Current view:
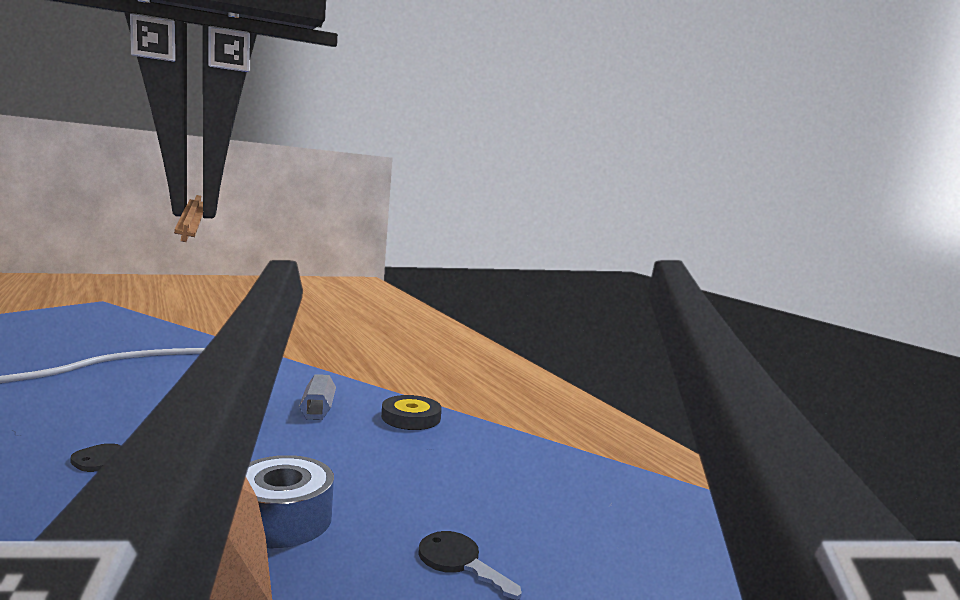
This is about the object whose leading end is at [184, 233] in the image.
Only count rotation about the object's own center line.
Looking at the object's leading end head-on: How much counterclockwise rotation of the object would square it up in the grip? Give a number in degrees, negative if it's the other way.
+8
